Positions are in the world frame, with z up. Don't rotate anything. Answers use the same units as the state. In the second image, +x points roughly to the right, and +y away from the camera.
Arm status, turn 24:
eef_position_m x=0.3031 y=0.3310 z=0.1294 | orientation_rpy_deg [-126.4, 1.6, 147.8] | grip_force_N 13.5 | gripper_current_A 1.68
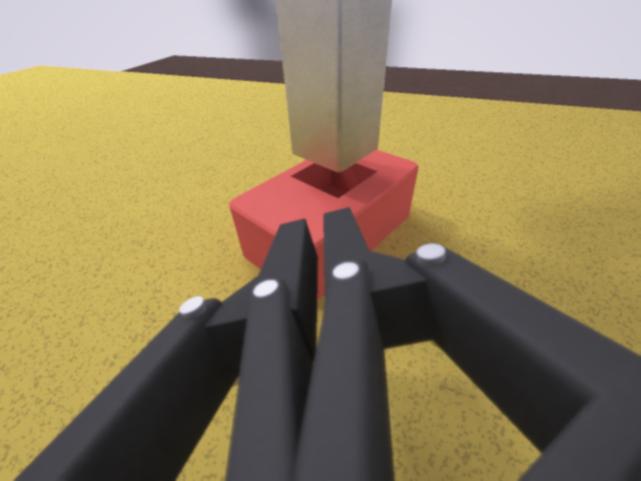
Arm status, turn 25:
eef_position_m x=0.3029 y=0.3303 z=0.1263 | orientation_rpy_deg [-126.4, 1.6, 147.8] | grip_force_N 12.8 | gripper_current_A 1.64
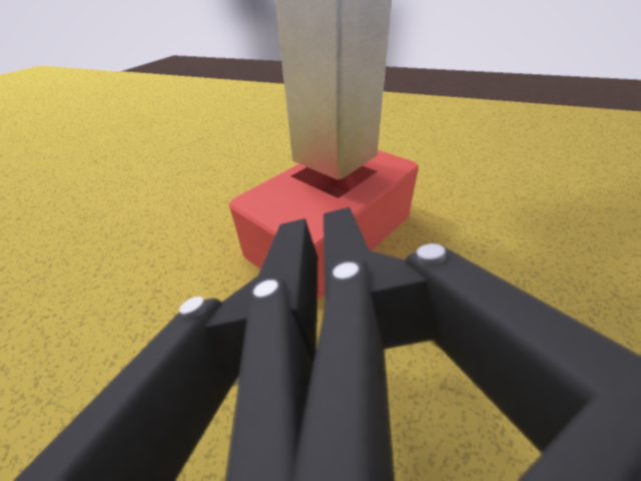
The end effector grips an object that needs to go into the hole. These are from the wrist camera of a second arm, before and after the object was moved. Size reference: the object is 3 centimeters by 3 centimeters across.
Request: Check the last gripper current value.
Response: 1.64 A

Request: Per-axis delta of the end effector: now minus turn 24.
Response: x=-0.0002 y=-0.0007 z=-0.0031

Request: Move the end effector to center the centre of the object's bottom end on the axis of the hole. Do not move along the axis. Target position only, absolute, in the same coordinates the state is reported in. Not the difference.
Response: x=0.3025 y=0.3302 z=0.1263
